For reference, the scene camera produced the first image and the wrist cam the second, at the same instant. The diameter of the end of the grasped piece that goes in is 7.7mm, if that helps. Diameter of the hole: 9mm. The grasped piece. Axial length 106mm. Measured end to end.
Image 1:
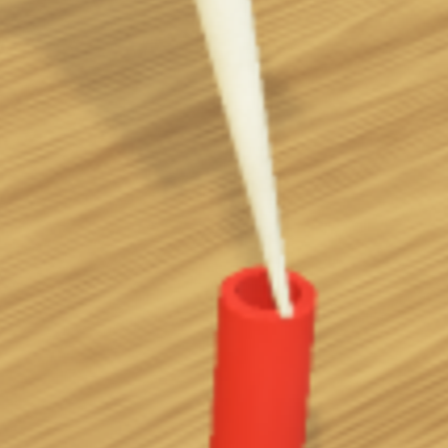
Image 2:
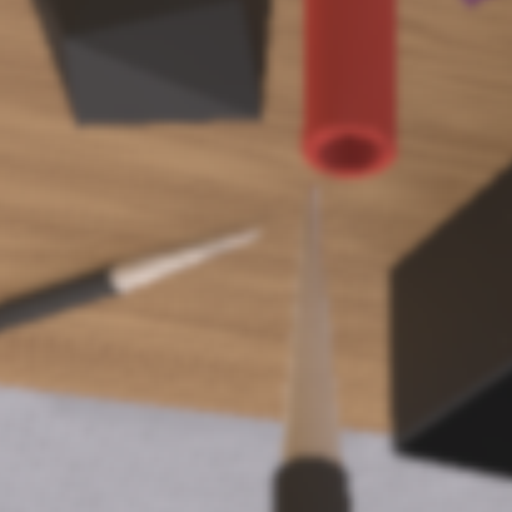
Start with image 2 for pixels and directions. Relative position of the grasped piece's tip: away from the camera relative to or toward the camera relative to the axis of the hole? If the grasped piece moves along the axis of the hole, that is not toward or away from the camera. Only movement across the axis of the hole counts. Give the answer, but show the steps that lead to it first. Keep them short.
Image 2: tip at (311, 186), hole at (350, 154)
Image 1: tip at (285, 314), hole at (268, 291)
Let g be the gap along the axis, d the offset away from image 2's camera, and s the offset to the right in image 2
s ≈ -5.4 mm
In image 2 it looks 4.4 mm out along the axis: 0.83 g + 0.55 d + 0.01 s = 4.4
In image 1 it looks 2.5 mm across the axis (right is positive): 0.88 d + 0.48 s = 2.5
Solving: g = 1.5 mm, d = 5.8 mm
So: away
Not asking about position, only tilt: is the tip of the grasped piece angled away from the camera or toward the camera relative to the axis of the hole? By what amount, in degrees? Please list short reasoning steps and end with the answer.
If it were straight, the grasped piece would be seen about 58° from end-on
It's seen about 41° from end-on
Its tail end leans 58 - 41 = 17° toward the camera, so its tip points away from the camera
So: 17 degrees away
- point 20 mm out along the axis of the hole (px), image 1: (277, 164)
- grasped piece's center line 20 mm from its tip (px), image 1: (258, 176)
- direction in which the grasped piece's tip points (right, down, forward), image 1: [0.21, 0.91, 0.37]
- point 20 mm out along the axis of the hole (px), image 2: (349, 283)
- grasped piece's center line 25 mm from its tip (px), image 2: (311, 315)
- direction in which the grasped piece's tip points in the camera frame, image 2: [0.00, -0.79, 0.62]
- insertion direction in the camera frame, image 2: [0.01, -0.93, 0.37]
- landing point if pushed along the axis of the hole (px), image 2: (311, 176)
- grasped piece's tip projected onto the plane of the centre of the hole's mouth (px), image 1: (284, 323)
